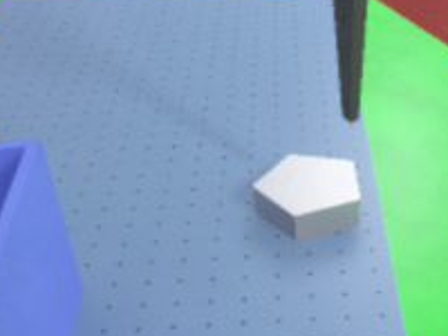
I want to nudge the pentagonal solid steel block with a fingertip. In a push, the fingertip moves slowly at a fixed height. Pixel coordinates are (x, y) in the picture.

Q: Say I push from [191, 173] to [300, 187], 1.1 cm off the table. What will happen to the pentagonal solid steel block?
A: It slides along with almost no turn.
